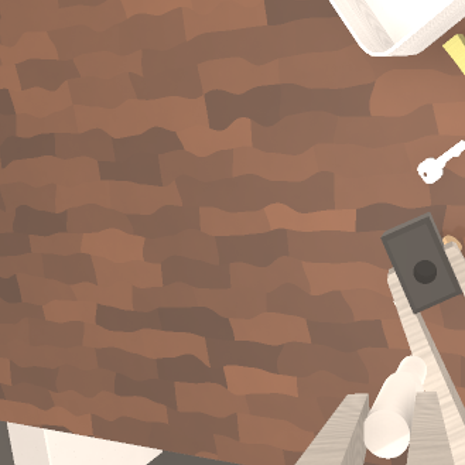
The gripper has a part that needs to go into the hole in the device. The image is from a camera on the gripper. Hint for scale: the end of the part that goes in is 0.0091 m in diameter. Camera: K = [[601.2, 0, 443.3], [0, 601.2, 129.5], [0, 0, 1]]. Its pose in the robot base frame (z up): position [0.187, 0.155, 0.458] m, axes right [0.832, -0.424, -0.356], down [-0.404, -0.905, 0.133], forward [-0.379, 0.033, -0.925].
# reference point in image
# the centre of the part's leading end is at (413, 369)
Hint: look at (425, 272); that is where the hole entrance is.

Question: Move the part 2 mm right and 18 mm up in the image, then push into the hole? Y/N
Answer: No. Swing the part's tail end 8° right and 4° up in the image, pivoting on its leading end. Then make that move, and guide it straight in.
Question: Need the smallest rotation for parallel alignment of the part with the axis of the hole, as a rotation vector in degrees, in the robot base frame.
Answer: [0, 8, 0]
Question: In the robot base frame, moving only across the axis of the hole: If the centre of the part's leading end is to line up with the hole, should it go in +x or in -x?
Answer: +x
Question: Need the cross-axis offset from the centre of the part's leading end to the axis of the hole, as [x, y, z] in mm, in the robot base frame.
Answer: [8.5, 15.2, -3.7]
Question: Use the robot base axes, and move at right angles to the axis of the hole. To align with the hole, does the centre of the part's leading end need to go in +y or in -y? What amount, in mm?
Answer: +y, 15 mm
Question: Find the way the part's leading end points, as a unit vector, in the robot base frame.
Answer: [-0.26, 0.00, -0.97]
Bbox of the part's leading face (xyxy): [400, 355, 426, 382]
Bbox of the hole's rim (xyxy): [413, 260, 437, 284]
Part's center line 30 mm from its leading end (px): (393, 415)
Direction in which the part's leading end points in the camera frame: [0.13, -0.02, 0.99]
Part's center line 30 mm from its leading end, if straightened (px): (408, 408)
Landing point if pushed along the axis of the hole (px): (420, 313)
